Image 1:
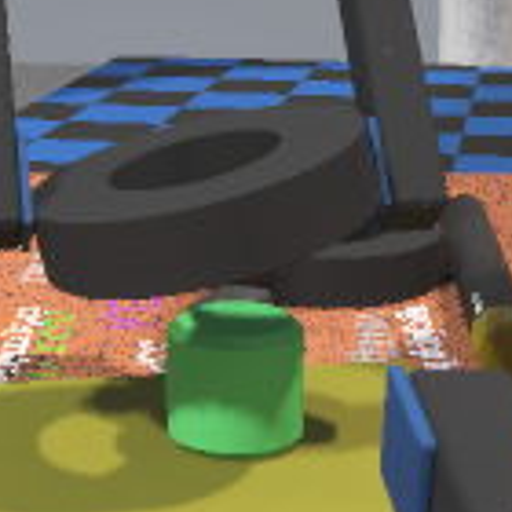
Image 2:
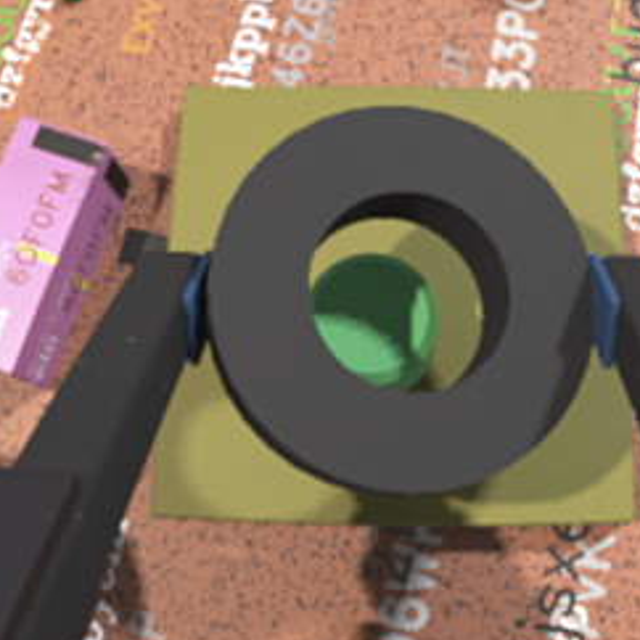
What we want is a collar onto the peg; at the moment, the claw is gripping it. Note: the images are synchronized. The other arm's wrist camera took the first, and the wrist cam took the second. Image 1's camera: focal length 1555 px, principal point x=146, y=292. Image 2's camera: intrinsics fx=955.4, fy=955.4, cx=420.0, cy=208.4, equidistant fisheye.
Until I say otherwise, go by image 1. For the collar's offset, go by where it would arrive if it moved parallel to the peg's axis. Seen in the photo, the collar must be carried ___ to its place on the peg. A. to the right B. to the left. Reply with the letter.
A

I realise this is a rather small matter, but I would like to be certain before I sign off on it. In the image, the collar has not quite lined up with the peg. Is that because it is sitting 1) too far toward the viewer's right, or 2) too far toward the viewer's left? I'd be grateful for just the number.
2

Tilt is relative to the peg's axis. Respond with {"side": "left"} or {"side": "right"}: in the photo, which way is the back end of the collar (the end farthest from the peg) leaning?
{"side": "left"}

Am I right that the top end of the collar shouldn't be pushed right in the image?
No

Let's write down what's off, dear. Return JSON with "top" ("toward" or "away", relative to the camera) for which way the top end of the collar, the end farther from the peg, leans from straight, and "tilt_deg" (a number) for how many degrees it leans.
{"top": "toward", "tilt_deg": 3}

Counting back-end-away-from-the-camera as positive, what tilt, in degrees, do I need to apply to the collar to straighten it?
3 degrees

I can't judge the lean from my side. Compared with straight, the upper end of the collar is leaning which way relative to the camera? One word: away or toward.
toward

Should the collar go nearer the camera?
Yes

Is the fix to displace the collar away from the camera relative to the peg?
No
